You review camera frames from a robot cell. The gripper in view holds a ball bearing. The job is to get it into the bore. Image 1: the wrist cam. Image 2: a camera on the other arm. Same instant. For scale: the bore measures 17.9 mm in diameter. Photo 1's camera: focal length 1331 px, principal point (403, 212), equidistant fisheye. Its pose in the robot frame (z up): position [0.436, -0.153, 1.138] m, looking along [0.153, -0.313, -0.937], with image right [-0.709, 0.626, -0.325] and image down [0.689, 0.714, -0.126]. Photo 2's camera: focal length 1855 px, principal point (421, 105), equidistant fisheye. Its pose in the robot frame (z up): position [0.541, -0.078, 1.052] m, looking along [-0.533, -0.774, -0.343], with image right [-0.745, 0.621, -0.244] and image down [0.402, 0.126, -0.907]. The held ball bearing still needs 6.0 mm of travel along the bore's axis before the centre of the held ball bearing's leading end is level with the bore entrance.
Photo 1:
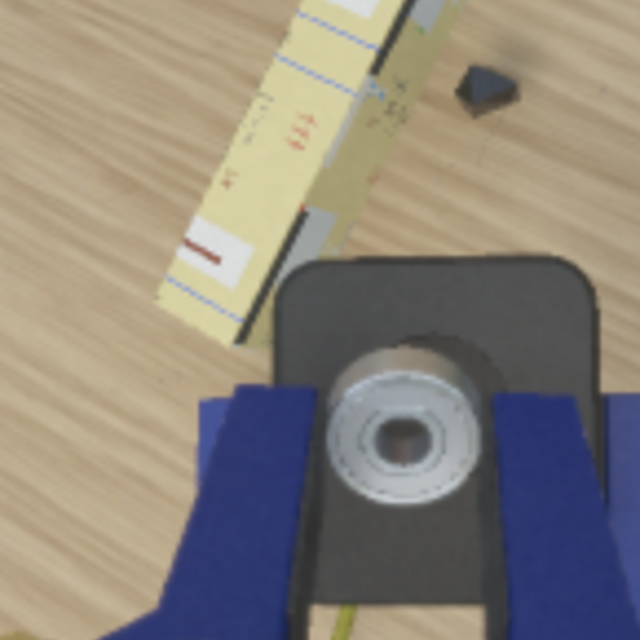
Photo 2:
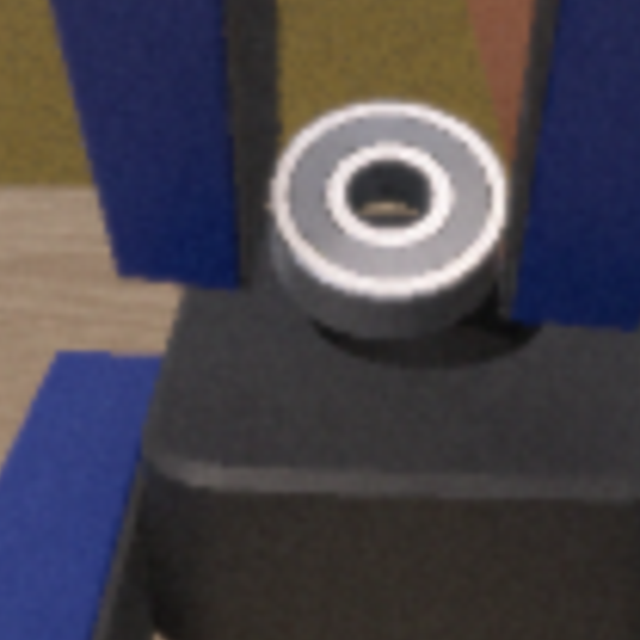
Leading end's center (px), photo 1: (404, 414)
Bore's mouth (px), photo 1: (433, 410)
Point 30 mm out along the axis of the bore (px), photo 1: (420, 418)
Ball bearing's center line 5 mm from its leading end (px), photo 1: (403, 437)
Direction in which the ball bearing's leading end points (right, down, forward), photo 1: [0.02, -0.38, 0.92]
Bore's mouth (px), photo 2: (426, 310)
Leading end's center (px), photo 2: (387, 240)
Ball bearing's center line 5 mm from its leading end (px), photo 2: (389, 200)
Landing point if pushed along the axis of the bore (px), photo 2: (386, 311)
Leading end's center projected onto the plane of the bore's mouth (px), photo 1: (407, 412)

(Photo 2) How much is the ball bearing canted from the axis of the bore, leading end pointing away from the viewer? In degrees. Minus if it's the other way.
30

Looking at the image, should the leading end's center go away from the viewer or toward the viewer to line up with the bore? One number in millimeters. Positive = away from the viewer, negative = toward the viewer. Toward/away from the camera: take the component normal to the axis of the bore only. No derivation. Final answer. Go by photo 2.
0.2
